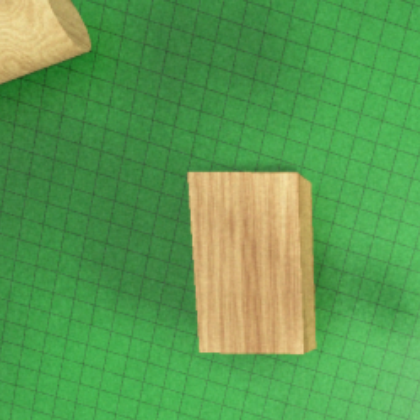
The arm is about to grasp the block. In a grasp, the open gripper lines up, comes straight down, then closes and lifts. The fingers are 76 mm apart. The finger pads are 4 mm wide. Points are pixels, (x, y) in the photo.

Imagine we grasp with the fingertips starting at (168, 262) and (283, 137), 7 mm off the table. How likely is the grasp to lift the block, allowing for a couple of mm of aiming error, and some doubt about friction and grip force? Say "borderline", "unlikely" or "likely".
unlikely
